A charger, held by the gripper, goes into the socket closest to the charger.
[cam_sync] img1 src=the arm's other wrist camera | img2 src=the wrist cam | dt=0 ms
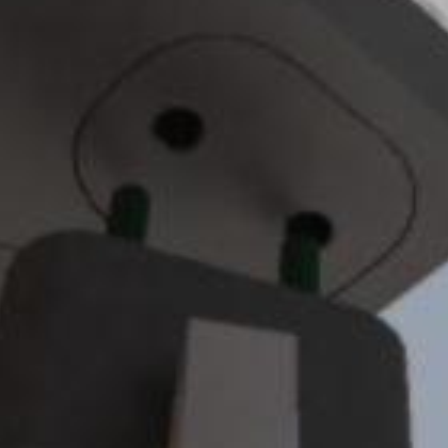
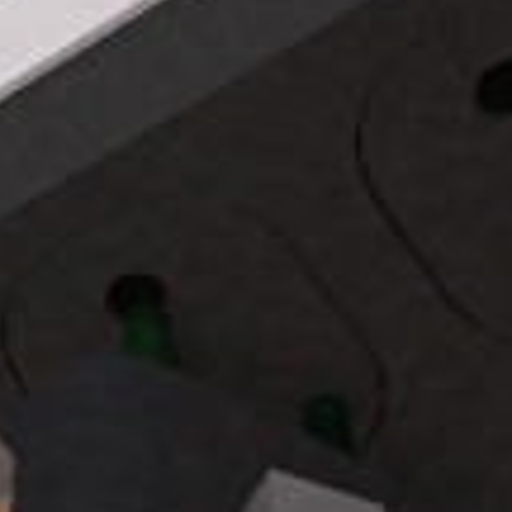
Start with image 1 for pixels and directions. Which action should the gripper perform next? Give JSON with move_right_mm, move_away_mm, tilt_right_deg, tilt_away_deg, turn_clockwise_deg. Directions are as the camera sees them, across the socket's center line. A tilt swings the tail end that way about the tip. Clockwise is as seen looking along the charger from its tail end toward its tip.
{"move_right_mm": 2.7, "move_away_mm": -3.5, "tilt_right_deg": 0, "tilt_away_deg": 0, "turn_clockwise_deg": 24}

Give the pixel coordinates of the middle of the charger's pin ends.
(216, 222)

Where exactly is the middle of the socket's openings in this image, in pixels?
(244, 182)

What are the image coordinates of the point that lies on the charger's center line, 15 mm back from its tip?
(208, 313)

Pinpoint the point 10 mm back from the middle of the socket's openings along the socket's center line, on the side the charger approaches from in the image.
(241, 239)

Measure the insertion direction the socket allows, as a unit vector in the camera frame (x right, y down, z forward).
[0.06, -0.65, 0.76]

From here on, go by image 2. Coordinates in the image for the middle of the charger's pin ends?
(237, 365)

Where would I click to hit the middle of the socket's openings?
(196, 369)

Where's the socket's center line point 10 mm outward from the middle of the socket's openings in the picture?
(198, 439)

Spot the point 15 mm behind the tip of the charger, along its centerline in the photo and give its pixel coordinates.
(243, 474)

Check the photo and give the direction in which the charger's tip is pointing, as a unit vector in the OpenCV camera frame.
[0.00, -0.66, 0.75]

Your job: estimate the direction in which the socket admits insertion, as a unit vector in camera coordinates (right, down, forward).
[0.00, -0.66, 0.75]

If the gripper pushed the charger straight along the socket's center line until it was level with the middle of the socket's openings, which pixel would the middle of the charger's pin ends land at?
(236, 346)

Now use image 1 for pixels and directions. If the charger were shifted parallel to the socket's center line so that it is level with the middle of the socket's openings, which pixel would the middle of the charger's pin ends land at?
(217, 207)

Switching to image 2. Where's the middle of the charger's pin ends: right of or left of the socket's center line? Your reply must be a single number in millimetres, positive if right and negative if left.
3.7

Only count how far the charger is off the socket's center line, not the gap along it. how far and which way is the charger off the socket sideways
3.7 mm right
